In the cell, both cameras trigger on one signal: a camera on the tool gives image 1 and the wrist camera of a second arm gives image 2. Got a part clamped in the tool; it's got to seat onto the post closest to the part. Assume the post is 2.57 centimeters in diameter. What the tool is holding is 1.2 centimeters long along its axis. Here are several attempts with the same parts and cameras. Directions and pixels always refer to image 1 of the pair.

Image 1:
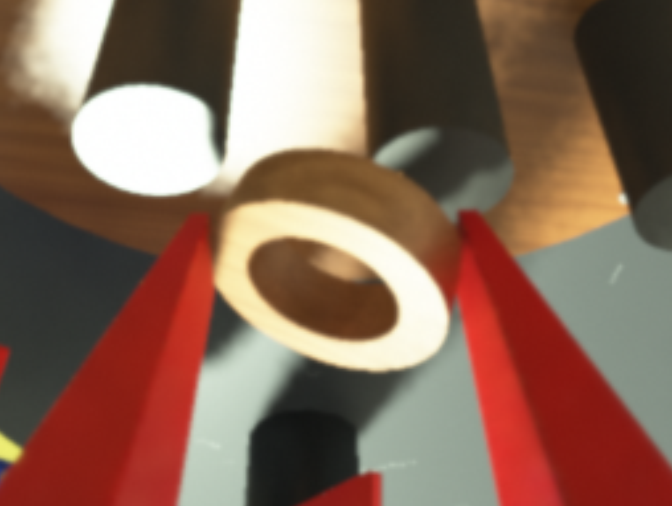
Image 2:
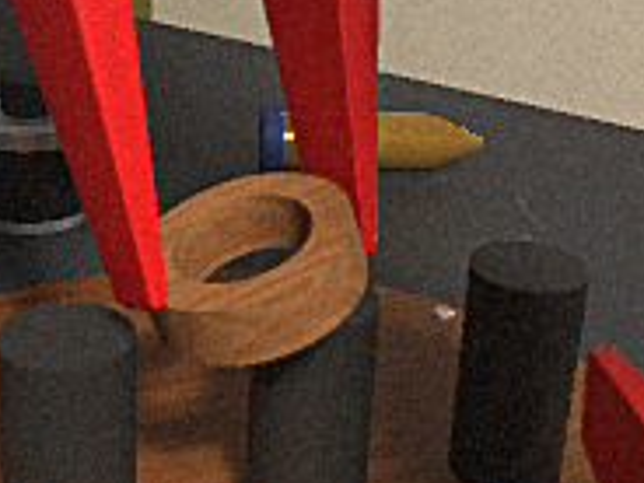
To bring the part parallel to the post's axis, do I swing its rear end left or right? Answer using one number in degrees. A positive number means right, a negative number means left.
20
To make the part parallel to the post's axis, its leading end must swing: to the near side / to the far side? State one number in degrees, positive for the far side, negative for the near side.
-3
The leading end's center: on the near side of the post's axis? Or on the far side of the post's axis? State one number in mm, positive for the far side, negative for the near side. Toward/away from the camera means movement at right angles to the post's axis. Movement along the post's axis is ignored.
3.3
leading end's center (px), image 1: (346, 233)
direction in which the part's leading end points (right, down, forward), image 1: [0.32, -0.61, 0.72]
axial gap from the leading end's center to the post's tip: 7.8 mm

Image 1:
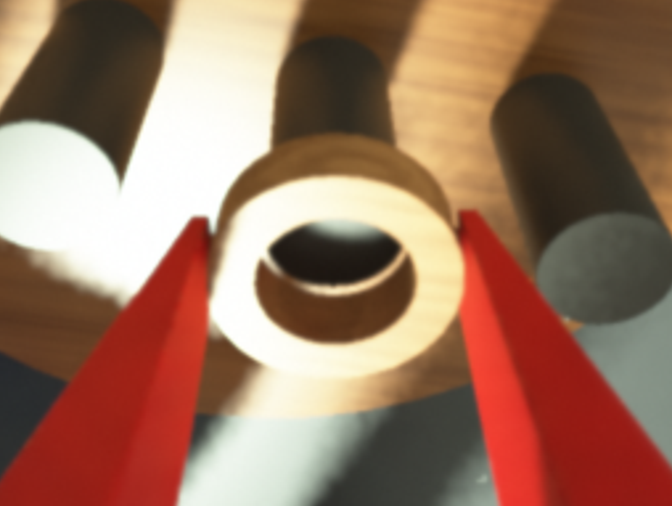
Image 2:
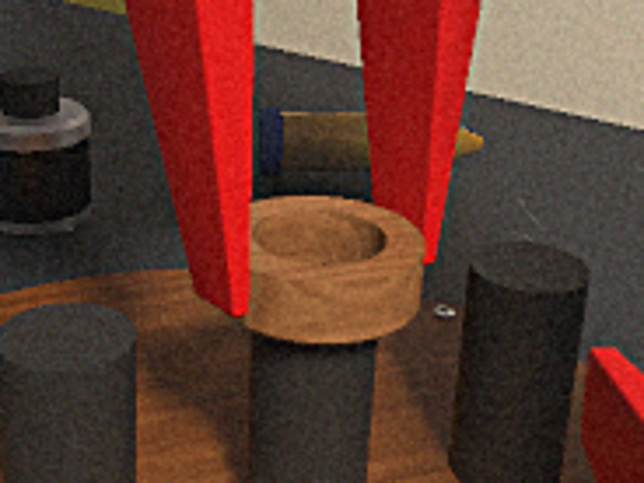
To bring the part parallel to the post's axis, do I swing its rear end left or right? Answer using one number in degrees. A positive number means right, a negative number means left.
0
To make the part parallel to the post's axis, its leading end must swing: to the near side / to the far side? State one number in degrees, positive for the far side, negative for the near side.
0
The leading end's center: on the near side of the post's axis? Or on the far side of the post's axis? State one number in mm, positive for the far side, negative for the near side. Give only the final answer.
-0.1
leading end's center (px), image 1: (333, 234)
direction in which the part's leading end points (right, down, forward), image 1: [-0.02, -0.45, 0.89]
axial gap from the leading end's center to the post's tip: 1.0 mm

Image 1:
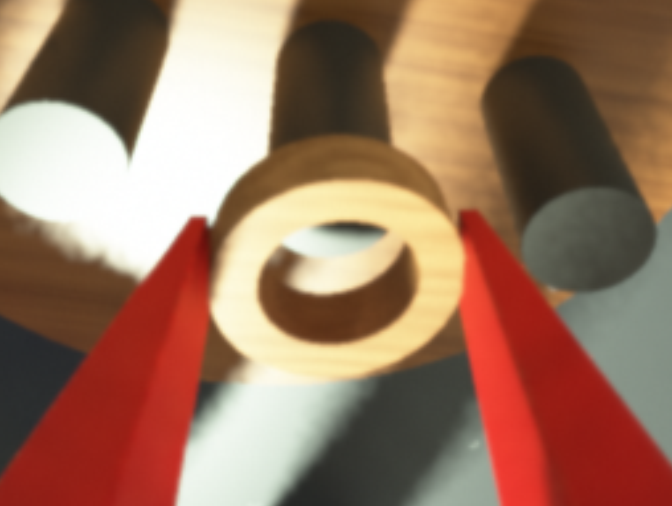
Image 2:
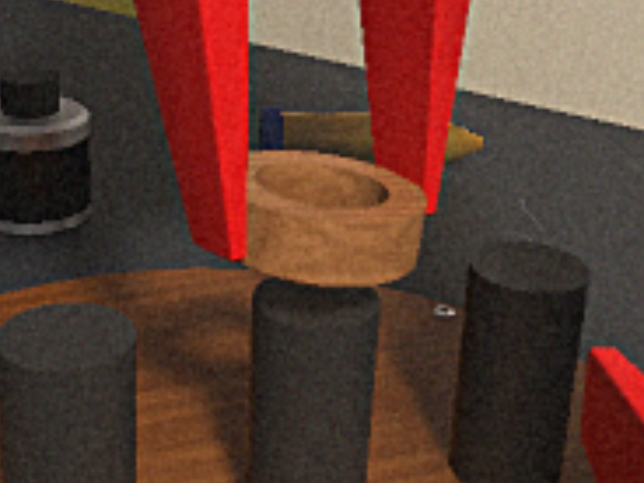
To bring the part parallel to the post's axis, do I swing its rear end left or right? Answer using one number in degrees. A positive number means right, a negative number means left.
-6
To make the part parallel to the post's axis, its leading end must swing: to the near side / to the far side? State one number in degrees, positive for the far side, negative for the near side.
0
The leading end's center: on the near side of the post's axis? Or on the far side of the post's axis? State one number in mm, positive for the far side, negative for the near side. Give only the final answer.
-2.1
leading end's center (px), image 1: (330, 234)
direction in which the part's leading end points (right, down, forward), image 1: [-0.12, -0.47, 0.88]
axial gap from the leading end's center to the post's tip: 11.0 mm
